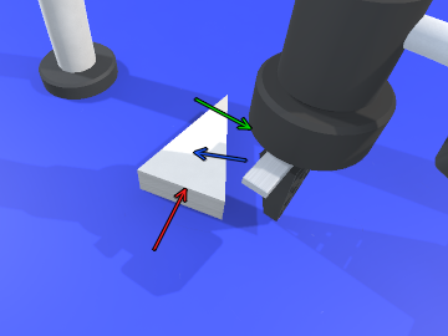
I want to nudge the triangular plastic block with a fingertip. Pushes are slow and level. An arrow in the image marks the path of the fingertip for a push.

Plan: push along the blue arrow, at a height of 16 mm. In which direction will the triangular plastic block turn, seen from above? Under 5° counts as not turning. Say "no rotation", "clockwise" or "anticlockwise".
anticlockwise
